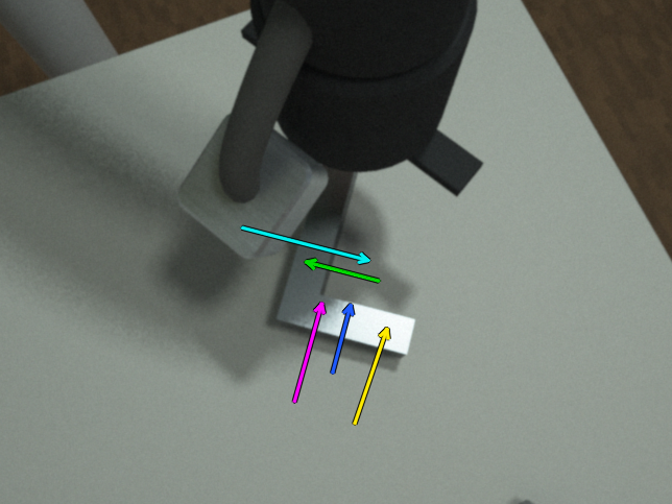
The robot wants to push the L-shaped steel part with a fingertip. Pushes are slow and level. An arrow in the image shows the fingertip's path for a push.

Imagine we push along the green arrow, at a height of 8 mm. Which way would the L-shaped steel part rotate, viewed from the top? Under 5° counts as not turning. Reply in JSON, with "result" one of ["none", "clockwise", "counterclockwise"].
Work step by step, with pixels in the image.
The push goes from (378, 280) to (306, 262).
In the image, it goes mostly left.
The center of mass is at (334, 266).
The push's line passes through the center of mass.
Pushing left, through the center of mass, slides it with almost no turn.
Answer: {"result": "none"}
